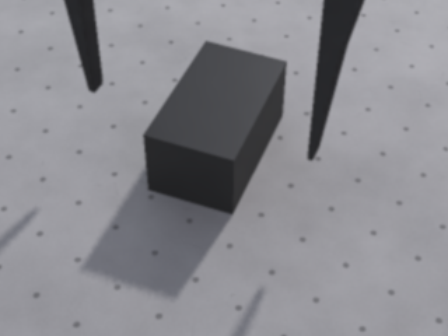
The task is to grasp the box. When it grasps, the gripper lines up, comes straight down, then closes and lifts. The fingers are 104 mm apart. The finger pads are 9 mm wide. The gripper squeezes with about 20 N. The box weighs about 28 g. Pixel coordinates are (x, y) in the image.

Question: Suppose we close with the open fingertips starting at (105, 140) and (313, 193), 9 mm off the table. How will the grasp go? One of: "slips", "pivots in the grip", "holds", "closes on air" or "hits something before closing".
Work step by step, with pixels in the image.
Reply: Way in: clear.
The fingers overlap it by 28 mm from their tips.
Width at the pads: 42 mm
Once gripped, the pads press on it head-on.
Weight: about 28 g
Center of mass: (218, 124), 20 mm horizontally from the middle of where it's gripped
The pads can hold that.
Answer: holds
